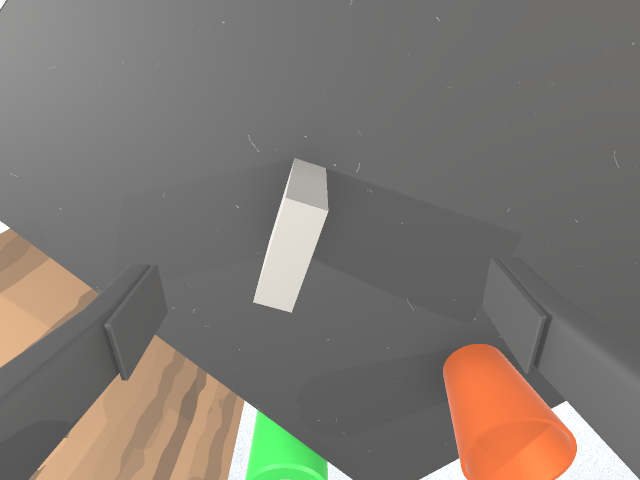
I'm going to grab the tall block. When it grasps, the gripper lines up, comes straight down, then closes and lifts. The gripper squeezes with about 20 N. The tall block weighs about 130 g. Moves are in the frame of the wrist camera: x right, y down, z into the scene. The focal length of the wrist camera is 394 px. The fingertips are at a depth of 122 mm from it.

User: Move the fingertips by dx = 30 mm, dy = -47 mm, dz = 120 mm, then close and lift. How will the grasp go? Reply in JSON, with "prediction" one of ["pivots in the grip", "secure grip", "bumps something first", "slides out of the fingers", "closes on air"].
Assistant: {"prediction": "bumps something first"}
